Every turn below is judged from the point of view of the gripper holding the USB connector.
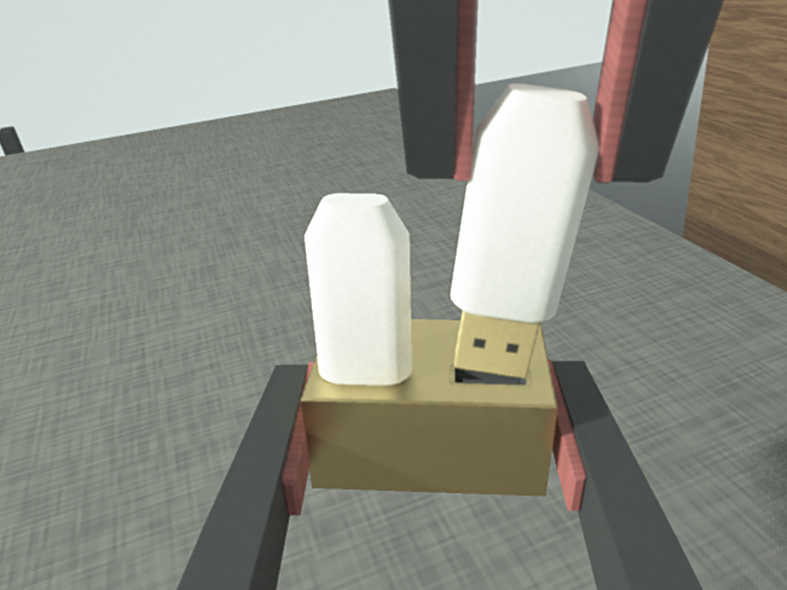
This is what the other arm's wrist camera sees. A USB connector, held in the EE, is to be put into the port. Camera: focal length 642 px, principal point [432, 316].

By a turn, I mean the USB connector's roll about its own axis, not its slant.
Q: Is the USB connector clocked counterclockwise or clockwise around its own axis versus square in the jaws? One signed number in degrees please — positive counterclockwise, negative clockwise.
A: -3.0
